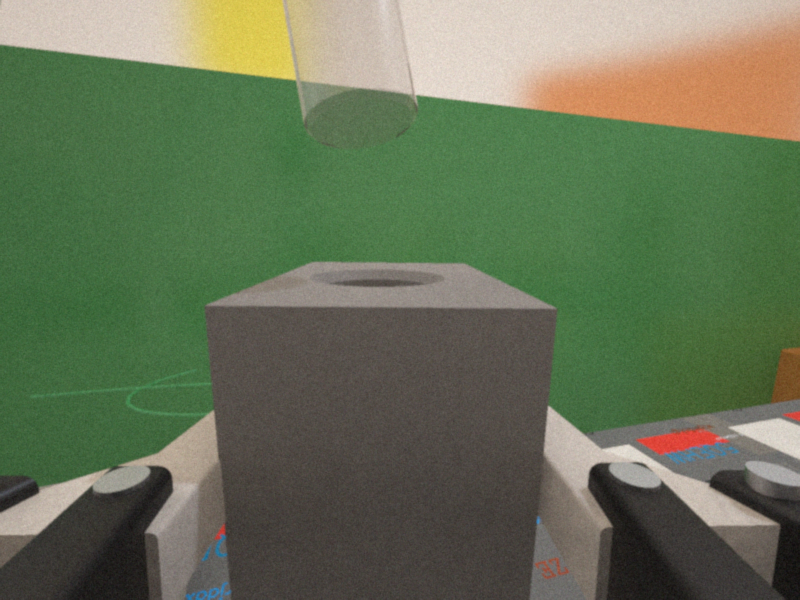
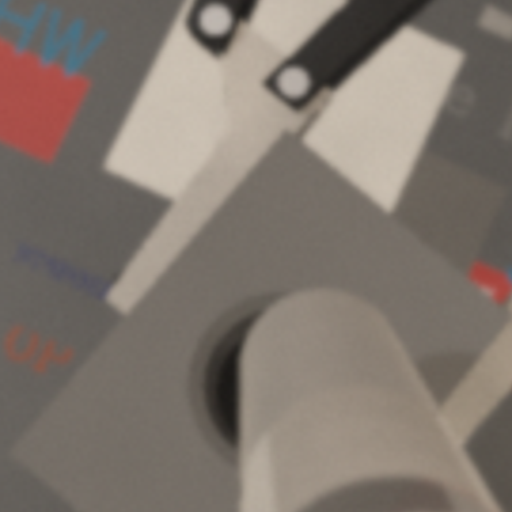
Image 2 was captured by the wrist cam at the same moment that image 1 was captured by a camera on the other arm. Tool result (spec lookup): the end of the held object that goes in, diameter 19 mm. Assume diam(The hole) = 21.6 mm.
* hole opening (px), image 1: (377, 276)
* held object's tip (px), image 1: (362, 126)
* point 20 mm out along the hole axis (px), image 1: (377, 166)
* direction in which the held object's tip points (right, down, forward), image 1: [0.17, 0.99, 0.02]
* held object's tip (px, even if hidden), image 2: (320, 366)
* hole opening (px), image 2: (282, 384)
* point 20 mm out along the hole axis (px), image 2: (283, 381)
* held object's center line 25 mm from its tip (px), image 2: (335, 418)
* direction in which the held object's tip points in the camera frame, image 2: [-0.15, -0.15, 0.98]
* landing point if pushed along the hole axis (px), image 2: (314, 372)
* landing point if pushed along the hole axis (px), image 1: (363, 279)
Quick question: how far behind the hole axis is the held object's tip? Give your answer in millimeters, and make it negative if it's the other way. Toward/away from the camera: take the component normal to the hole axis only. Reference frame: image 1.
-3.9
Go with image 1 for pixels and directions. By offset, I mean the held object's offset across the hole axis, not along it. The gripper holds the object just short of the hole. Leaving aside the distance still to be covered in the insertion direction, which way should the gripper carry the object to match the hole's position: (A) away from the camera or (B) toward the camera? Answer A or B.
A
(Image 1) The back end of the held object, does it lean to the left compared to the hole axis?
yes
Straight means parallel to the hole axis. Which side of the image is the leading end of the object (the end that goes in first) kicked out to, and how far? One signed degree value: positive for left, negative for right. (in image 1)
-10°
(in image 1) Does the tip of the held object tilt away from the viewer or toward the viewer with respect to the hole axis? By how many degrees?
11 deg toward
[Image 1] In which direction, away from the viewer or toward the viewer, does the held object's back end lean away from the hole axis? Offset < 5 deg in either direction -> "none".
away
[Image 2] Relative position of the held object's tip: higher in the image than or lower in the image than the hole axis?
higher
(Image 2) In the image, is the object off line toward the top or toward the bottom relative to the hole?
Toward the top
